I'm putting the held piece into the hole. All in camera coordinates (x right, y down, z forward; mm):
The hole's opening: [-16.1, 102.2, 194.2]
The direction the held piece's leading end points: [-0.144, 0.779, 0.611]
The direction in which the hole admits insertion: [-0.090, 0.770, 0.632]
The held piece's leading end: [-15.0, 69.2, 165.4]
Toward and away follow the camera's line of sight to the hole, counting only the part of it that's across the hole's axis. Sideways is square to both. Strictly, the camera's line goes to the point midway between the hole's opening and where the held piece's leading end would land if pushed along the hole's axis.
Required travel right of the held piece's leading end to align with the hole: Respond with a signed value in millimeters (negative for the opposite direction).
3
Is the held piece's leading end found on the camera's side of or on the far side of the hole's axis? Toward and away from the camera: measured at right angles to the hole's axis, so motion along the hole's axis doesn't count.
camera's side
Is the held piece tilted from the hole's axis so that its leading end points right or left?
left
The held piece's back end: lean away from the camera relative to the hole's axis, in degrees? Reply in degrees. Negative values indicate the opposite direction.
1
